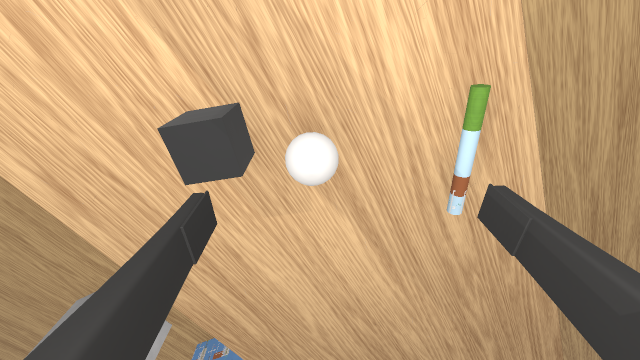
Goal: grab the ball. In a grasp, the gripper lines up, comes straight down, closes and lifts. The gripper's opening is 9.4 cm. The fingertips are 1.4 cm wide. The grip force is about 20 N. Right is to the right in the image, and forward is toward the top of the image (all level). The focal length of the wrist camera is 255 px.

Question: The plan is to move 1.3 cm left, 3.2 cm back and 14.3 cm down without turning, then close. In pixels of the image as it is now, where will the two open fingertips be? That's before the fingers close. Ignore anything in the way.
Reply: (261, 143) and (365, 141)

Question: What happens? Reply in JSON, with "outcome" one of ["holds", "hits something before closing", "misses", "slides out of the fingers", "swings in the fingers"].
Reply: {"outcome": "slides out of the fingers"}

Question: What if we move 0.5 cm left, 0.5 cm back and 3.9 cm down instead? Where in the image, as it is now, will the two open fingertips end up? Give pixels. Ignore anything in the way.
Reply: (231, 168) and (423, 164)

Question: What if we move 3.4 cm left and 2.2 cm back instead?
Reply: (137, 254) and (379, 247)

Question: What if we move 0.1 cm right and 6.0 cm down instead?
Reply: (253, 144) and (422, 140)

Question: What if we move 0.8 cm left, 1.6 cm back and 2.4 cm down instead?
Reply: (220, 206) and (424, 201)

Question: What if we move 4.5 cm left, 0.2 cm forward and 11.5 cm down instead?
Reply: (205, 115) and (333, 112)

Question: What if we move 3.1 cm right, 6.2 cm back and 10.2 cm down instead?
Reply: (310, 196) and (425, 193)

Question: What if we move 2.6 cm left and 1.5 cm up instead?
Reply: (106, 237) and (422, 229)
